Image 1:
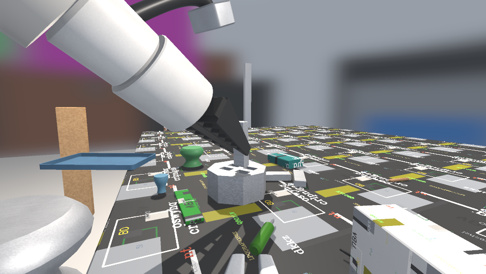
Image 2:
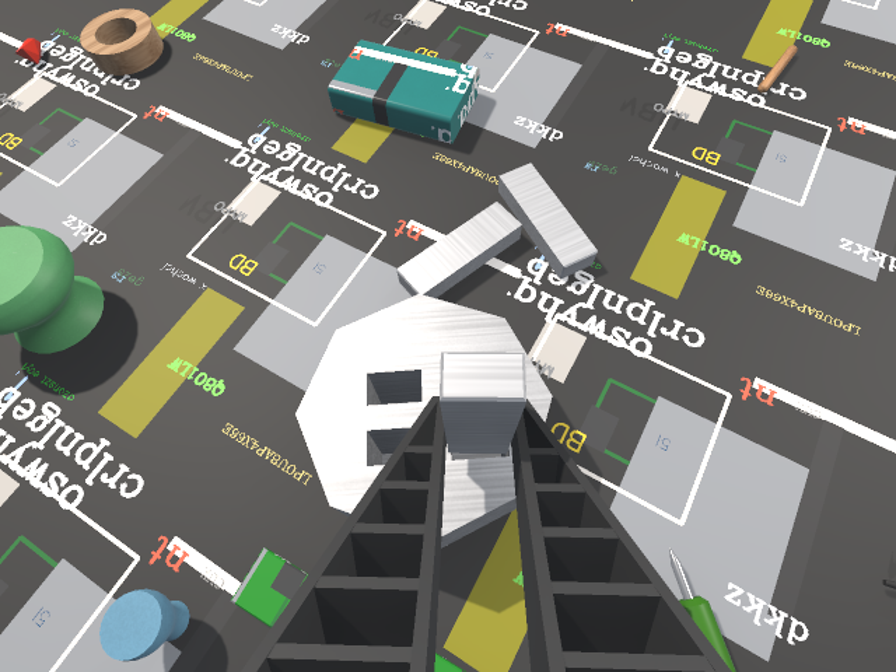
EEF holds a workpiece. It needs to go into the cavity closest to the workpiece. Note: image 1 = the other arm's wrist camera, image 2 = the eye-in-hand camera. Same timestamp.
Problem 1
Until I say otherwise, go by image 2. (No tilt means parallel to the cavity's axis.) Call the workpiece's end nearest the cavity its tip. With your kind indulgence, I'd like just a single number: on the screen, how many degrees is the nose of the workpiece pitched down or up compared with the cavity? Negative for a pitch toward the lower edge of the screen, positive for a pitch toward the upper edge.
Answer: +3°
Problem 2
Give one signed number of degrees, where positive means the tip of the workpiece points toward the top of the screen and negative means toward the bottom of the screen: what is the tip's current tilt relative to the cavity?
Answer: 3
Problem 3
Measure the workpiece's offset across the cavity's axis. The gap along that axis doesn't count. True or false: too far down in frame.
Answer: True
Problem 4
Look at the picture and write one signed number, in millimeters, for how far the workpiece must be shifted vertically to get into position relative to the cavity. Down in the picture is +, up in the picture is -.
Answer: -1.1 mm
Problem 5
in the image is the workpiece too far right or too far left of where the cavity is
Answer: too far left
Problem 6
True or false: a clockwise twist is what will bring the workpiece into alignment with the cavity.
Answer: False
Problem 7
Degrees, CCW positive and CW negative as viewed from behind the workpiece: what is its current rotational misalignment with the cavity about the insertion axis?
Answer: -5°
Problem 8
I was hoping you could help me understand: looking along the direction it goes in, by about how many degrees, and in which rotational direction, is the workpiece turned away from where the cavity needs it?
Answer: 5° clockwise
